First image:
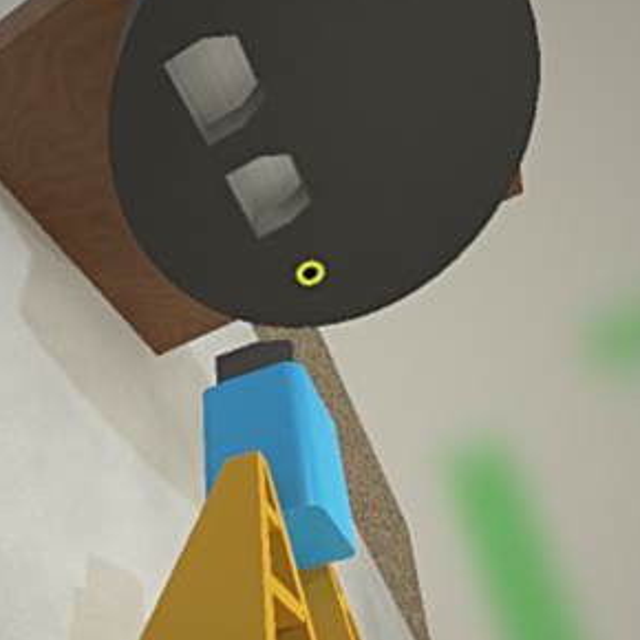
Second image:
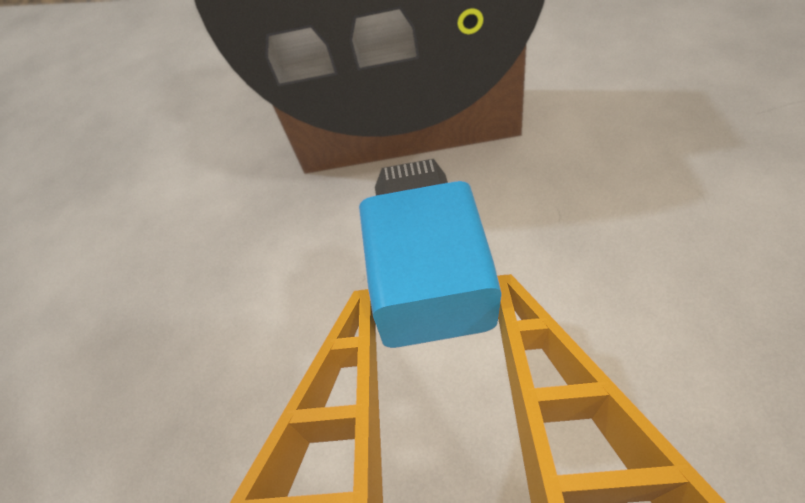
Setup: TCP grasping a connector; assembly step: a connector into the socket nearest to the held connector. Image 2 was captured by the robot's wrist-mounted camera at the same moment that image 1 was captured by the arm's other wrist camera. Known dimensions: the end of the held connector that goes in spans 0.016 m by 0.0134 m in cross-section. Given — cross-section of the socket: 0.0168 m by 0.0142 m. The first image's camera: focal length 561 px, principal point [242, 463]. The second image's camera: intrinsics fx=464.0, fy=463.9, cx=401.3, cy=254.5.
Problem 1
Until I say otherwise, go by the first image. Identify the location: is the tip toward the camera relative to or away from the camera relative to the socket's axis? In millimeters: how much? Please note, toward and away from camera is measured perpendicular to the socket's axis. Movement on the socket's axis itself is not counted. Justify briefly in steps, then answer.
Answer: The first image: tip at [267, 370], socket at [270, 193]
The second image: tip at [410, 184], socket at [383, 39]
Let g be the gap along the axis, d the offset away from the first image's camera, and s the offset to the right in the first image
s ≈ -5.4 mm
In the first image it looks 28.6 mm out along the axis: 0.49 g + 0.87 d + 0.03 s = 28.6
In the second image it looks 3.3 mm across the axis (right is positive): 0.98 d + 0.21 s = 3.3
Solving: g = 50.7 mm, d = 4.5 mm
Answer: 4.5 mm away

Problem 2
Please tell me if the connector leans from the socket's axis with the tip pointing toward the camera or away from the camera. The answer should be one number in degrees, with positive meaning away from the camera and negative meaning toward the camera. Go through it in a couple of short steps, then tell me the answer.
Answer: If it were straight, the connector would be seen about 45° from end-on
It's seen about 49° from end-on
Its tail end leans 49 - 45 = 4° away from the camera, so its tip points toward the camera
Answer: -4

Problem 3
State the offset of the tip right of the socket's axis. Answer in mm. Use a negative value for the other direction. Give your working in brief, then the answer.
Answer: Tip at [267, 370], socket at [270, 193]
Gap along the axis ≈ 50.6 mm
Pushed straight in, it lands at [249, 216]
Its miss has a component of 23.6 px left
Scale that way ≈ 4.34 px/mm
Offset = 23.6 / 4.34 = 5.4 mm
Answer: -5.4
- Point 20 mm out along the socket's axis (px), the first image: [278, 245]
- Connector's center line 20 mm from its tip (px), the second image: [425, 256]
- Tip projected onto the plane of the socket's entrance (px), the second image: [396, 59]
